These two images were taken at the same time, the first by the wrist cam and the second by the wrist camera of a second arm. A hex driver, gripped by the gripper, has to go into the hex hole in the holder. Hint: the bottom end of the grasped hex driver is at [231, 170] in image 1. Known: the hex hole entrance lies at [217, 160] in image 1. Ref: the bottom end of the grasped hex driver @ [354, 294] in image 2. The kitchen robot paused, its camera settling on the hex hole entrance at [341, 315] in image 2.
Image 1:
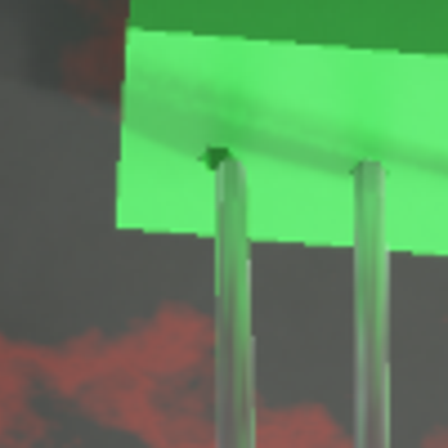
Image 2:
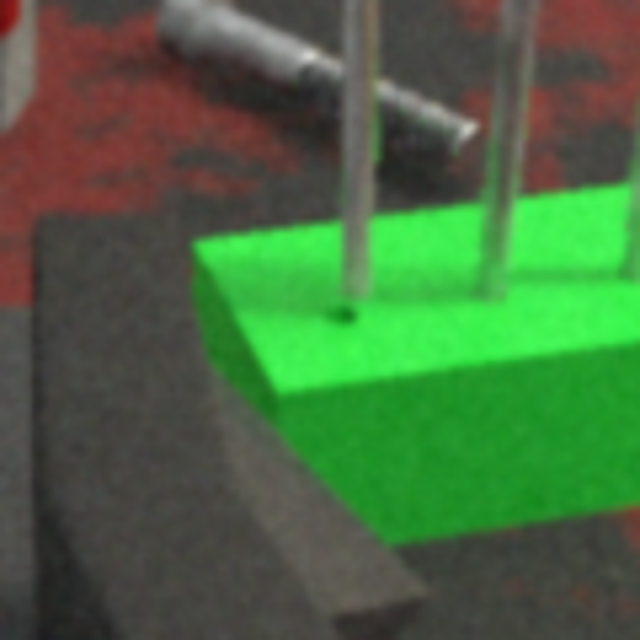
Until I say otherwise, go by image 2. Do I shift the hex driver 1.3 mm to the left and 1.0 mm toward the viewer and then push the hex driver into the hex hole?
No. Tilt the hex driver's rear end 3° to the right and 11° toward the viewer, pivoting on its leading end. Roll it 5° clockwise, as seen from its rear end. Then make that move, and guide it straight in.
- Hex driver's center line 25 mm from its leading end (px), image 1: [233, 284]
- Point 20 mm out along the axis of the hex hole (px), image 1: [210, 276]
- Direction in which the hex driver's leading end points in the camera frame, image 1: [-0.01, -0.56, 0.83]
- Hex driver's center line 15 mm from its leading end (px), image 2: [357, 164]
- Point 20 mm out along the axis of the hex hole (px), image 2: [352, 156]
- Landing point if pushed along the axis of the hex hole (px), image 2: [353, 311]
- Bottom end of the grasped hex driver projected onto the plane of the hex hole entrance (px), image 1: [231, 158]
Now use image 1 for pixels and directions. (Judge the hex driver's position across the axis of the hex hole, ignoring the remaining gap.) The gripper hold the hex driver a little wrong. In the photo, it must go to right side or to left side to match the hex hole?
Left side
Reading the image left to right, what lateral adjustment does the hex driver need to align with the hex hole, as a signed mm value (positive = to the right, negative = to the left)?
-1.6 mm
